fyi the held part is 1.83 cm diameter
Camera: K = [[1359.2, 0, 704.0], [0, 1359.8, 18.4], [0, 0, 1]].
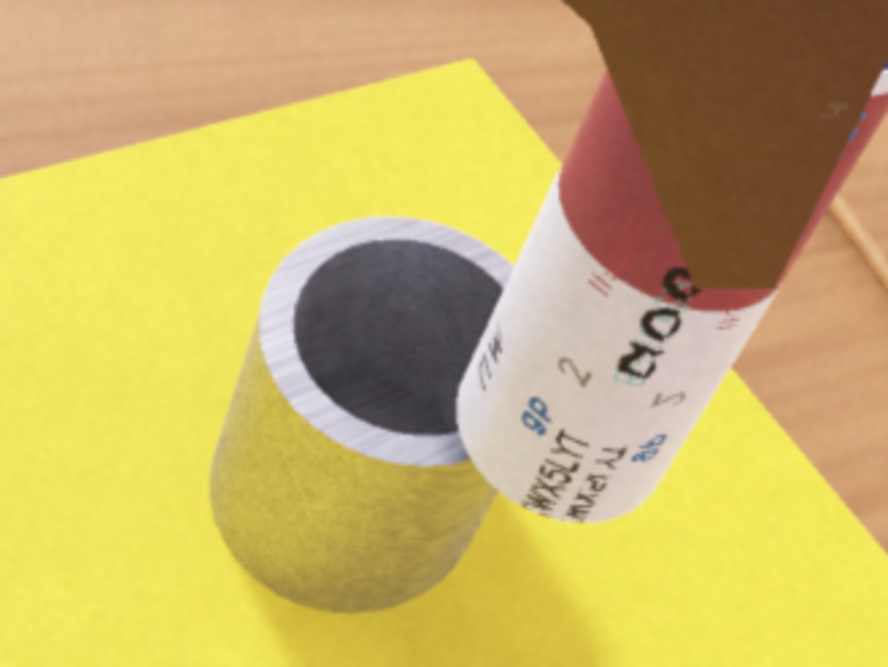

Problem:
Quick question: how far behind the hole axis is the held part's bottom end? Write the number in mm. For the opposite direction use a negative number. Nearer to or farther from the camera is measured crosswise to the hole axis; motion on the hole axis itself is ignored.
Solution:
-3.6
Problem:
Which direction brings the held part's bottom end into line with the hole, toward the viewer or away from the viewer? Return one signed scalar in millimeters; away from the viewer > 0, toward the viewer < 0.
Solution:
3.6
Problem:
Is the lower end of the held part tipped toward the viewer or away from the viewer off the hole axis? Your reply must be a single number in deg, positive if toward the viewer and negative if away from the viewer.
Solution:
2
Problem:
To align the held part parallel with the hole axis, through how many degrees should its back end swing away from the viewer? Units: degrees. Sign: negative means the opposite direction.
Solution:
-2
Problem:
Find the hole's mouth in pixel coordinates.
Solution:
(414, 331)
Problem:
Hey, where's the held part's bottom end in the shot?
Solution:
(562, 426)
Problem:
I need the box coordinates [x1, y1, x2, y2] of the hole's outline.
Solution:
[293, 239, 528, 435]
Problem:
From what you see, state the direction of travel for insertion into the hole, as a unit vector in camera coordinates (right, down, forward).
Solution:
[-0.38, 0.74, 0.56]
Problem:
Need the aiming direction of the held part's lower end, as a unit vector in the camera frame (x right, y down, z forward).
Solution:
[-0.38, 0.76, 0.52]
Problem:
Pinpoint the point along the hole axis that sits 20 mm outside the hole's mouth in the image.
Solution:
(481, 173)
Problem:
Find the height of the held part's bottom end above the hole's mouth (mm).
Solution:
1.8 mm
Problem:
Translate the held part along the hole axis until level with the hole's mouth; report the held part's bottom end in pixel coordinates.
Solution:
(556, 438)
